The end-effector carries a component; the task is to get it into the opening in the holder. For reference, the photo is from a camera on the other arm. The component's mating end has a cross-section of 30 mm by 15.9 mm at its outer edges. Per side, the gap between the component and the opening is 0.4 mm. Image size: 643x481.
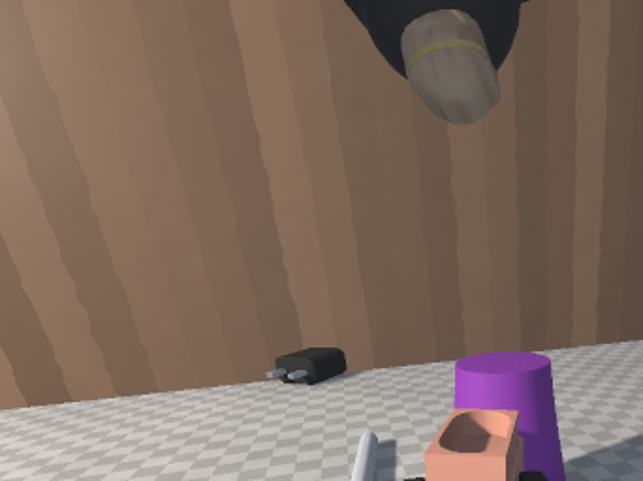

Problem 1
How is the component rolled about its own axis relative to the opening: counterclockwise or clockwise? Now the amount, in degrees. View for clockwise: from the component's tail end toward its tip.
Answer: clockwise, 3°

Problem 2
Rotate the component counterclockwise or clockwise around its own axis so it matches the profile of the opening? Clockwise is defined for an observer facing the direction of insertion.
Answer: counterclockwise

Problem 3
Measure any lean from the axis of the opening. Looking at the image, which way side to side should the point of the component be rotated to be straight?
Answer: Left

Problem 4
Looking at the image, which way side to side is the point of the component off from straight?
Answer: Right

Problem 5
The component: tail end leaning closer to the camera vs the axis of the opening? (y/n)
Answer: no

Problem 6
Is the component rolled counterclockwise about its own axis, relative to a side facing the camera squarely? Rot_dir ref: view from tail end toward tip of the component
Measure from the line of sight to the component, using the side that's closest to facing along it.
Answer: no
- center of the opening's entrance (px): (476, 429)
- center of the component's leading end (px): (462, 113)
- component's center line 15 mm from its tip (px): (446, 29)
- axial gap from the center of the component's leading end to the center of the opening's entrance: 70.5 mm
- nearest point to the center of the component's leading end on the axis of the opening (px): (466, 106)
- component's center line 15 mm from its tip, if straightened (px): (458, 22)
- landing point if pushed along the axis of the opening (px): (473, 422)
